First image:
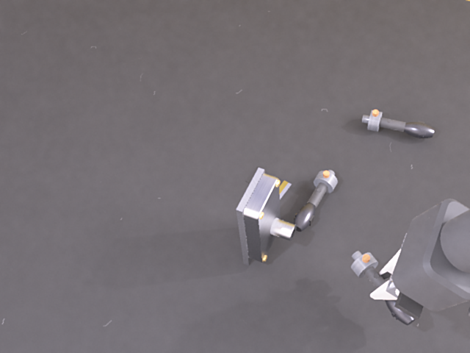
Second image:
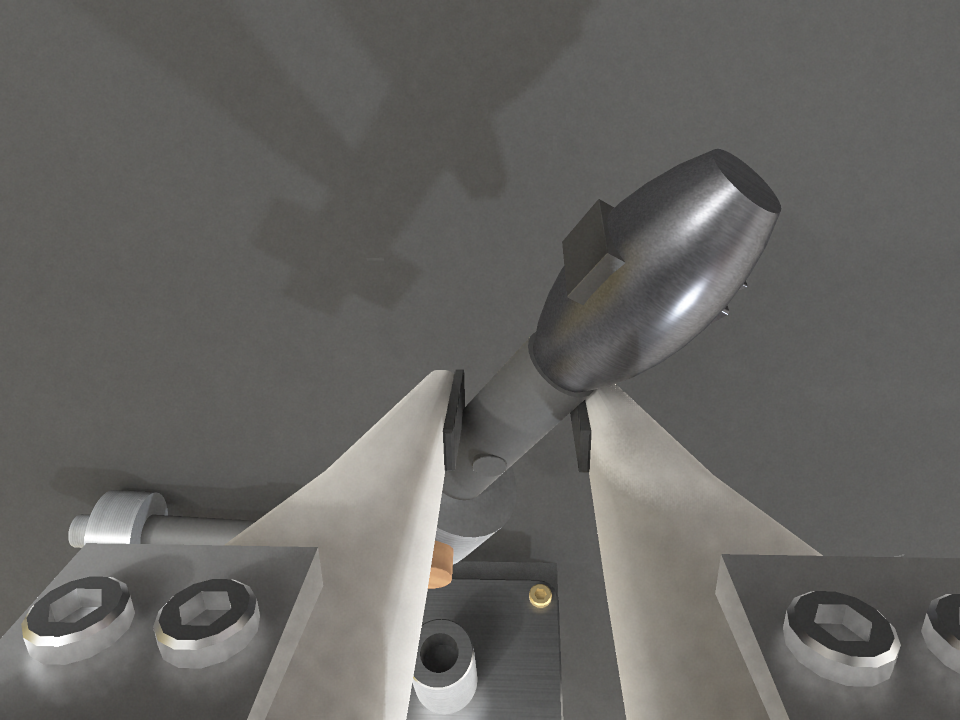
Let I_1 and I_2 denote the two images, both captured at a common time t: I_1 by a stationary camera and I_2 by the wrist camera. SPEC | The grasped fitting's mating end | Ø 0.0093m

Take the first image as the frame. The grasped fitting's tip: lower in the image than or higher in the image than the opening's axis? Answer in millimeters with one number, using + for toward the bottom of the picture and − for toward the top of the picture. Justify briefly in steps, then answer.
Leading end at x=355, y=254, opening at x=293, y=233
Gap along the axis ≈ 65.9 mm
Pushed straight in, it lands at x=294, y=232
Its miss has a component of 1.2 px toward the top of the picture
Scale that way ≈ 0.97 px/mm
Offset = 1.2 / 0.97 = 1.2 mm
Final answer: -1.2
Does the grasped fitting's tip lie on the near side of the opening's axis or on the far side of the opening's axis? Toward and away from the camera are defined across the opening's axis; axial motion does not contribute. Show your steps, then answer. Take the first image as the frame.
The first image: leading end at x=355, y=254, opening at x=293, y=233
The second image: leading end at x=399, y=523, opening at x=439, y=652
Let g be the gap along the axis, d the offset away from the first image's camera, and s the offset downward in the first image
s ≈ -1.2 mm
In the first image it looks 65.0 mm out along the axis: 0.98 g + 0.19 d = 65.0
In the second image it looks 23.1 mm out along the axis: 0.33 g + 0.93 d + 0.16 s = 23.1
Solving: g = 66.0 mm, d = 1.6 mm
Final answer: Far side
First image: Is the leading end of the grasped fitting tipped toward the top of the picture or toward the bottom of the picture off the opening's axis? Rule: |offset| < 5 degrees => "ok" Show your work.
Leading end at x=355, y=254
50 mm back along its center line: x=387, y=293
If it were straight, that would be at x=404, y=271
The difference has a component of 26.0 px toward the bottom of the picture
At about 1.04 px/mm, that's 26.0 / 1.04 = 25.0 mm
Its back end leans asin(25.0 / 50) = 30° that way, so its leading end points toward the top of the picture
Final answer: Up
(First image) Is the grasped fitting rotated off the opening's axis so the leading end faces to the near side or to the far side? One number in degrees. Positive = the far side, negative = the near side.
15
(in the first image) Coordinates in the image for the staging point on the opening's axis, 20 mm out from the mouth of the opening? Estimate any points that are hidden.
x=311, y=239
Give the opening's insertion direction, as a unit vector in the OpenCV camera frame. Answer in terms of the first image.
[-0.90, -0.31, 0.30]
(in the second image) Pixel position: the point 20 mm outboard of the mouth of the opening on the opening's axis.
x=432, y=623
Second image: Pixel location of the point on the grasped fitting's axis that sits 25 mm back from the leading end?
x=468, y=455
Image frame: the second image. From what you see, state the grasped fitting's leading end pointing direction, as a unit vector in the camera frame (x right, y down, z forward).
[-0.51, 0.59, 0.63]
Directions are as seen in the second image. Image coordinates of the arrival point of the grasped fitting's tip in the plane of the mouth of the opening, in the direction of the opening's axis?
x=432, y=648
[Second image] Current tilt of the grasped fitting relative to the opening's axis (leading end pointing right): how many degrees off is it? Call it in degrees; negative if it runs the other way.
-32
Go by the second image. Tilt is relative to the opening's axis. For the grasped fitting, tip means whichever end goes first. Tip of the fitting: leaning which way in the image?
Left
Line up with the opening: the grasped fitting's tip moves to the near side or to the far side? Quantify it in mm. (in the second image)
1.6 mm to the near side
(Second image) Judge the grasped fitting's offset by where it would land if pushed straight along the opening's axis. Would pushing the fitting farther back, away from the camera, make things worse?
Yes
